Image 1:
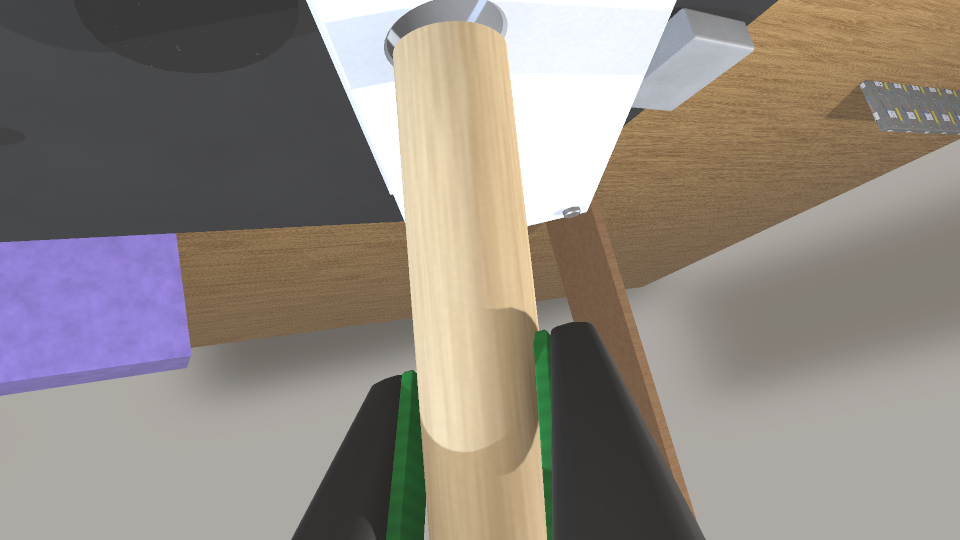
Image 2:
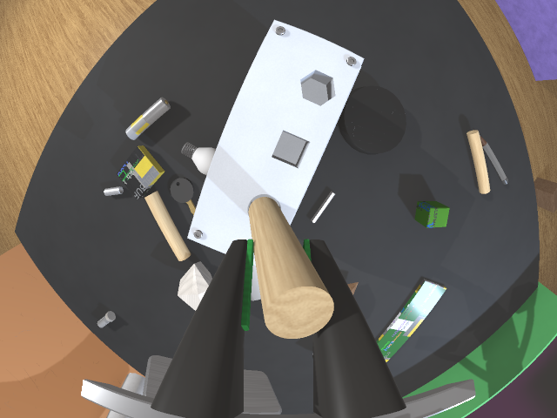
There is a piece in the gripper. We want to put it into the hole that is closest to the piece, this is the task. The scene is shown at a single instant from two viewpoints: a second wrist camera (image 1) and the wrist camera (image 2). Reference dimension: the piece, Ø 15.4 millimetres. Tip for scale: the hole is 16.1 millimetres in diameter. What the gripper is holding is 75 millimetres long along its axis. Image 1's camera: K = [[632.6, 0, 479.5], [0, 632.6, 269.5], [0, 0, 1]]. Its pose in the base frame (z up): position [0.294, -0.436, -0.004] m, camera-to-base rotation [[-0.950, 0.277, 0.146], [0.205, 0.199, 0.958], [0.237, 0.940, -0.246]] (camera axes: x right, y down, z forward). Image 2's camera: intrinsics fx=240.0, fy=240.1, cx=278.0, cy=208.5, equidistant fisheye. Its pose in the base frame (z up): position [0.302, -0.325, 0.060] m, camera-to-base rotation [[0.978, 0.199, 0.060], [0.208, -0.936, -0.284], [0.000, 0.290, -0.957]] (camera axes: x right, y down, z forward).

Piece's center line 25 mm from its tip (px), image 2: (270, 230)
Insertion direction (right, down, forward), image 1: [-0.24, -0.94, 0.25]
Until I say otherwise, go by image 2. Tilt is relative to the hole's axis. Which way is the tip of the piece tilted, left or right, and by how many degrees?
Left, 9 degrees
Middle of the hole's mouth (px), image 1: (446, 39)
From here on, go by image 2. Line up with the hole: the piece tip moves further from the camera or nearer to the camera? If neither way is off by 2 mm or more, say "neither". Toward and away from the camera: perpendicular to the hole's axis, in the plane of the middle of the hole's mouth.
neither
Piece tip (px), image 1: (450, 54)
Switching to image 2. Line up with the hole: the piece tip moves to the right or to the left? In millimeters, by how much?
0.0 mm
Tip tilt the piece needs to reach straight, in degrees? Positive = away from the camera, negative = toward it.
-2°
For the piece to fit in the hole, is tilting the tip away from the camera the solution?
No
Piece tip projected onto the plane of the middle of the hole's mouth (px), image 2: (264, 210)
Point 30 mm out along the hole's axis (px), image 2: (260, 233)
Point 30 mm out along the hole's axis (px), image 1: (500, 246)
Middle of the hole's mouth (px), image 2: (264, 210)
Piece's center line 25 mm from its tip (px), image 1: (467, 233)
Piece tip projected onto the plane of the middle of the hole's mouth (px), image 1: (446, 39)
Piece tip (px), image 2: (264, 211)
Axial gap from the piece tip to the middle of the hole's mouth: 2.3 mm
